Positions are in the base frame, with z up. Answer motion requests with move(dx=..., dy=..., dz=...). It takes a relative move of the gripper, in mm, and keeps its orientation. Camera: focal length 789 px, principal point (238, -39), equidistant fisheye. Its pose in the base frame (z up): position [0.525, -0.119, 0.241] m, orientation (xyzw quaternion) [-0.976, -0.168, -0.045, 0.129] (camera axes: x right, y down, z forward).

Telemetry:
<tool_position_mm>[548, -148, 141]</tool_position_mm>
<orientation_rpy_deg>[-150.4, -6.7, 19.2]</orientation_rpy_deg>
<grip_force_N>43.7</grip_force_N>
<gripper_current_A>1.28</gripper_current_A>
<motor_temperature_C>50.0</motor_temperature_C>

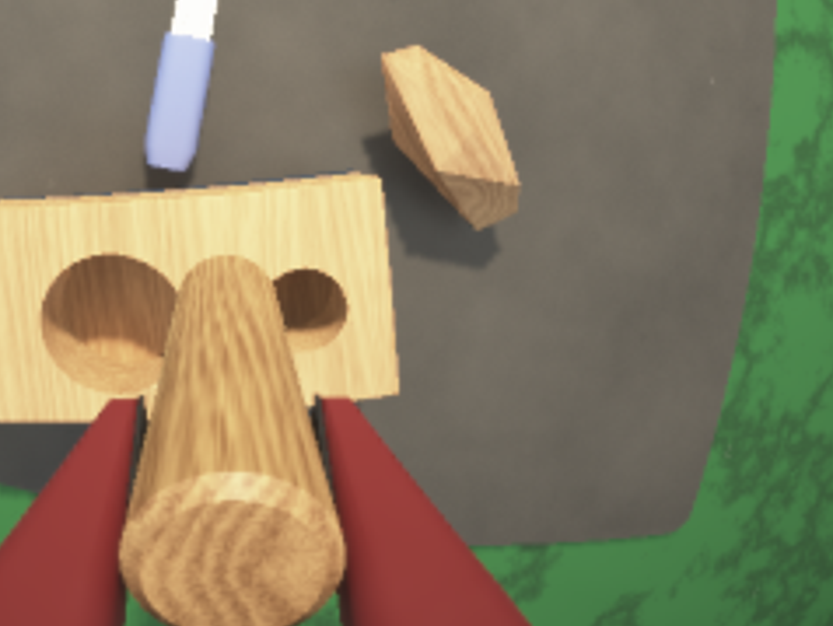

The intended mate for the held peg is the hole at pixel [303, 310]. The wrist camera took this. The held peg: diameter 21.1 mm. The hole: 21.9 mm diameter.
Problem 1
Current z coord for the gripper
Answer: 141 mm

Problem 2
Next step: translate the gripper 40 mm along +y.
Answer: move(dx=0, dy=40, dz=0)

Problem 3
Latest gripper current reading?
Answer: 1.28 A
